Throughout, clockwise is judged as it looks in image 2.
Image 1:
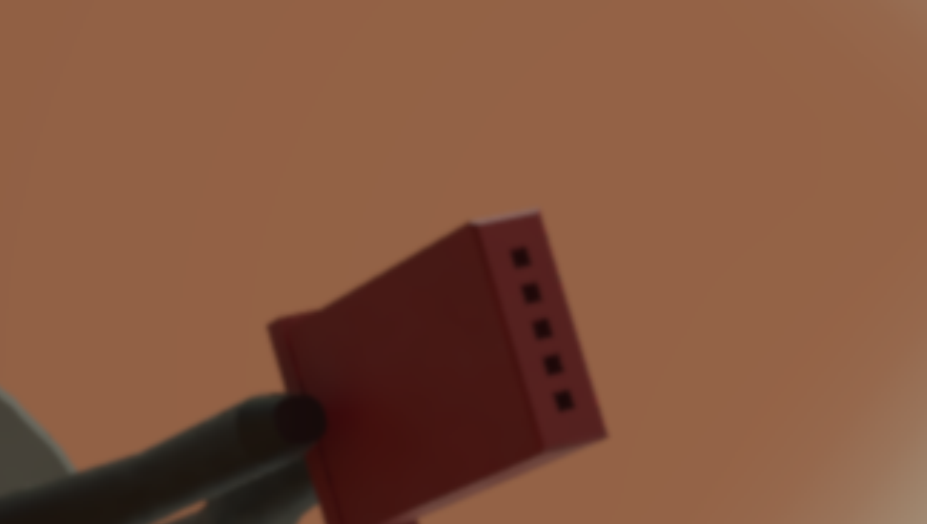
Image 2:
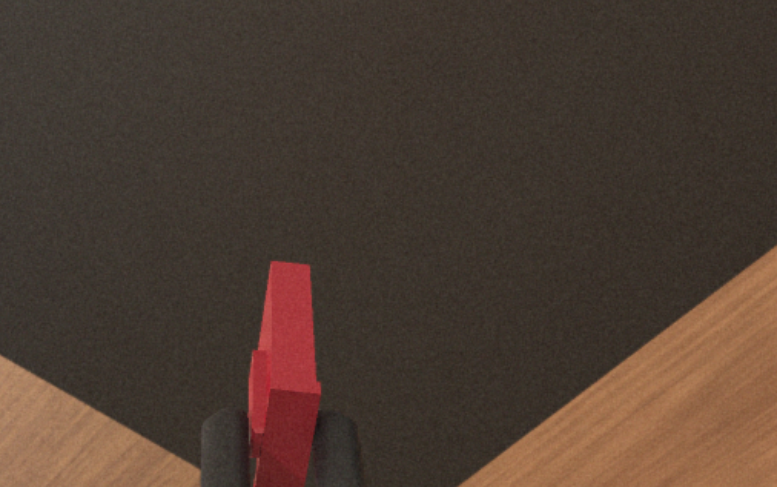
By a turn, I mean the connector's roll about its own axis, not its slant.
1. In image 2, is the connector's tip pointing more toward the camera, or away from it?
Away
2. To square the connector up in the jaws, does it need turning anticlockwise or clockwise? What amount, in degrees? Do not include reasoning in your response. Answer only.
Anticlockwise, 5°
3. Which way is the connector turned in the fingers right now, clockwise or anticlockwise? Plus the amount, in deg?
Clockwise, 5°
